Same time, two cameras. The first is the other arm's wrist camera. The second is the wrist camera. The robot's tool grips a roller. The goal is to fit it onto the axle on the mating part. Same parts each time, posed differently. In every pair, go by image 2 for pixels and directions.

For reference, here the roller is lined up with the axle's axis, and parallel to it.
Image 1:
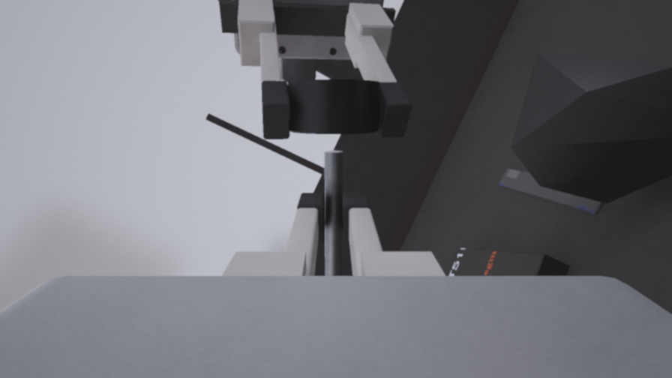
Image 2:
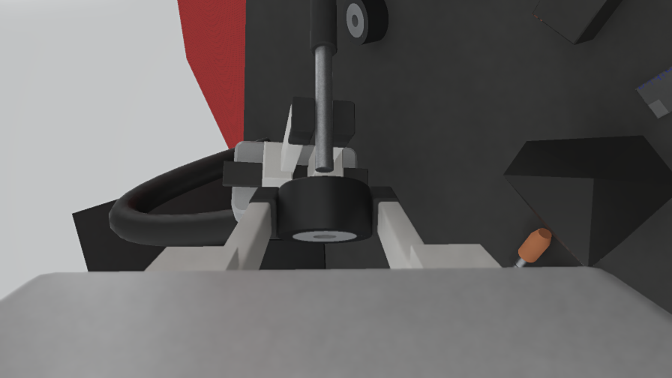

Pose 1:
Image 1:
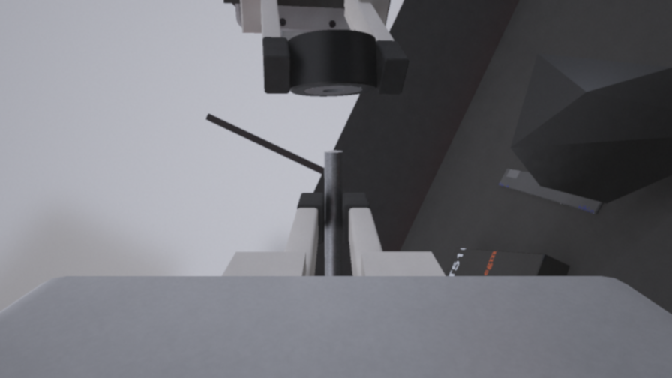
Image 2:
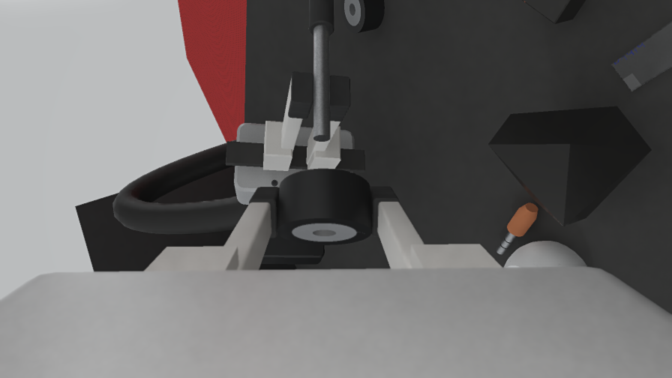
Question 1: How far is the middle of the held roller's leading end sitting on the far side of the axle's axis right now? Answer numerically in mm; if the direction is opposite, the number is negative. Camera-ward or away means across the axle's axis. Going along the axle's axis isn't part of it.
-7.9
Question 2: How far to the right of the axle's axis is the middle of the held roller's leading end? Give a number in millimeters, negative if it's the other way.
1.3

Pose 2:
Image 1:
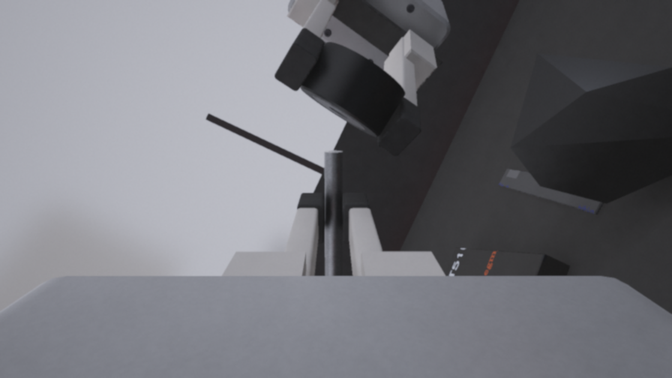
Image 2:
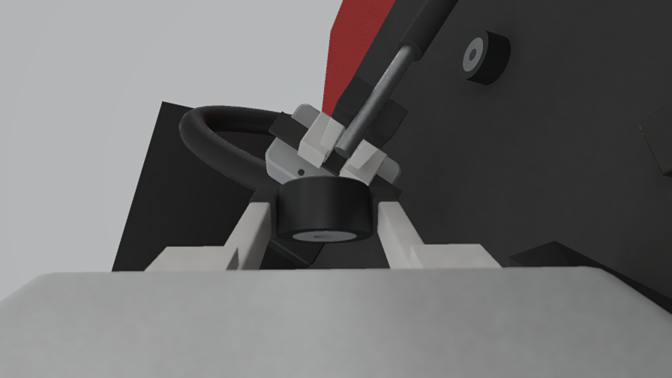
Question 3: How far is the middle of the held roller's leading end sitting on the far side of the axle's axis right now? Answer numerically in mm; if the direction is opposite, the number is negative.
4.8
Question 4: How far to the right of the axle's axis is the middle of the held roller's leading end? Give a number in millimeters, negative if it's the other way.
2.2

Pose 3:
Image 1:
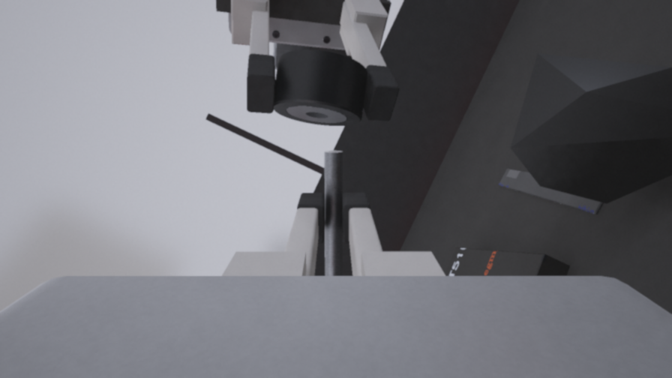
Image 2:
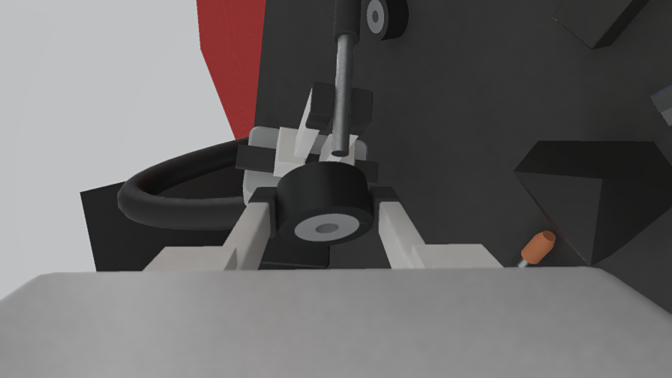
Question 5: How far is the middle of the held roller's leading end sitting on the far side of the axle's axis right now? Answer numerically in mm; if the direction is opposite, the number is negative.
-1.3
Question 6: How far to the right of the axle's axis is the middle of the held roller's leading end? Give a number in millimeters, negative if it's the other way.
-7.3

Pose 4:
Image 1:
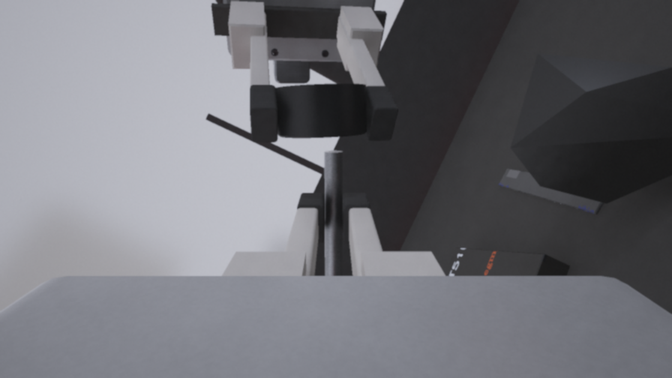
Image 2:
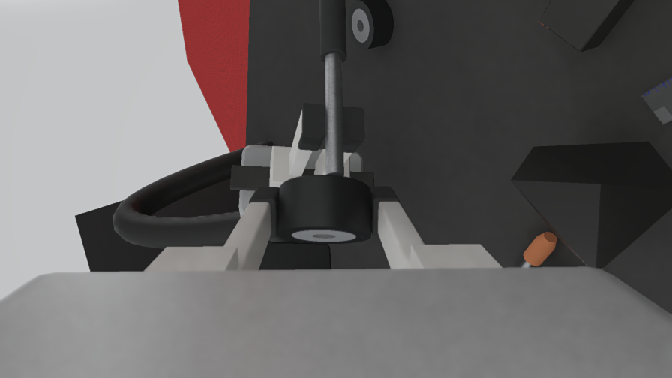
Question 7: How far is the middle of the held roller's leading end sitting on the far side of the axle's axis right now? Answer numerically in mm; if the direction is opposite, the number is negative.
-3.3
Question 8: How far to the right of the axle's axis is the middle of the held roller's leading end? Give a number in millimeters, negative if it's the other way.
-4.4

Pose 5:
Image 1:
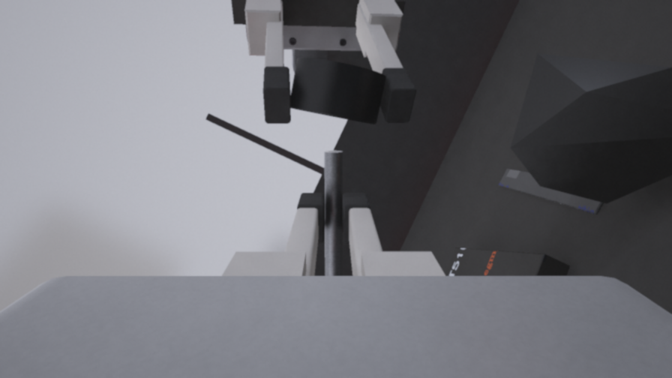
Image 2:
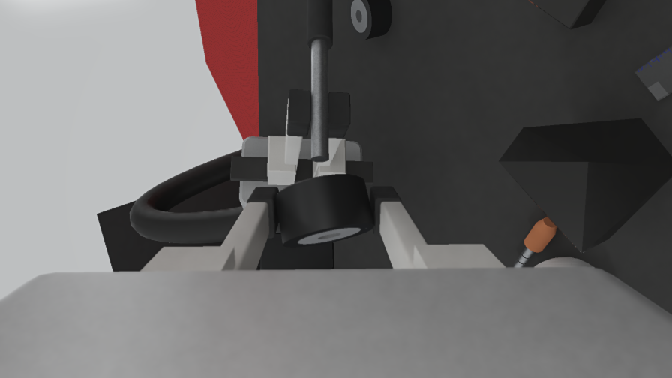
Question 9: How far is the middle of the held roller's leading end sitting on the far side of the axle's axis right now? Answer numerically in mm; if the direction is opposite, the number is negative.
-3.4
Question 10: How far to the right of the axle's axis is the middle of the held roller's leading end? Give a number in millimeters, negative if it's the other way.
-0.1
